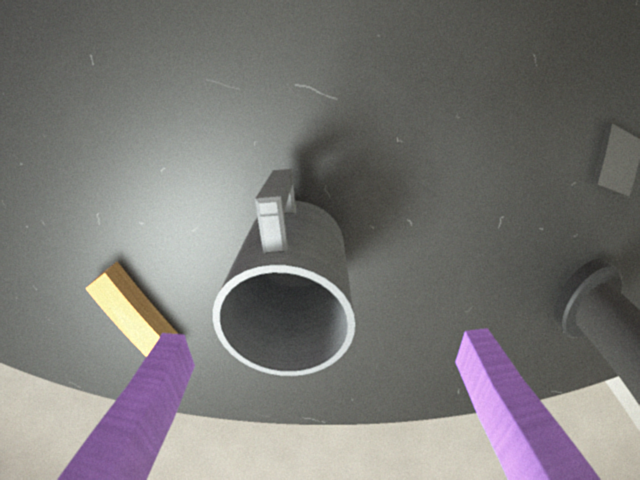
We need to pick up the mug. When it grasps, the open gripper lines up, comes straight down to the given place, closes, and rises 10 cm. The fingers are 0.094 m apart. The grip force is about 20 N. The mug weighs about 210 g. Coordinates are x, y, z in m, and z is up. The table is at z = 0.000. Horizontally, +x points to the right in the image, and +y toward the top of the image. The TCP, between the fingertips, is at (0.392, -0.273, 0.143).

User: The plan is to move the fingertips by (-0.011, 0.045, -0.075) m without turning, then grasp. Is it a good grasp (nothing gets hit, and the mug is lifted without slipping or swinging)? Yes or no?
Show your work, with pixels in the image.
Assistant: Open fingertips: (207, 173) and (399, 168)
Their height above the table: 0.068 m
Way in: clear.
Between the pads: nothing. They close 0.002 m to the side of it.
Answer: No

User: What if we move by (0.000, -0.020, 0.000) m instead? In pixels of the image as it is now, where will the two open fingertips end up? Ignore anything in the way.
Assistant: (202, 387) and (447, 384)

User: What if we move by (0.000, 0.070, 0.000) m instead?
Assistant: (146, 145) and (506, 140)

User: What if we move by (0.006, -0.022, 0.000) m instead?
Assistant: (217, 391) and (459, 385)

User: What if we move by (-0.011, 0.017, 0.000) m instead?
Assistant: (150, 310) and (442, 309)

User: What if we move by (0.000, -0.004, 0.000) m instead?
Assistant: (192, 358) and (457, 355)

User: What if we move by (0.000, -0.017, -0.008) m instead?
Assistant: (205, 367) and (443, 363)

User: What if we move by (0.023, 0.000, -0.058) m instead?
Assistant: (274, 270) and (461, 265)

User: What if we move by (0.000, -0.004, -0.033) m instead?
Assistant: (215, 306) and (432, 303)
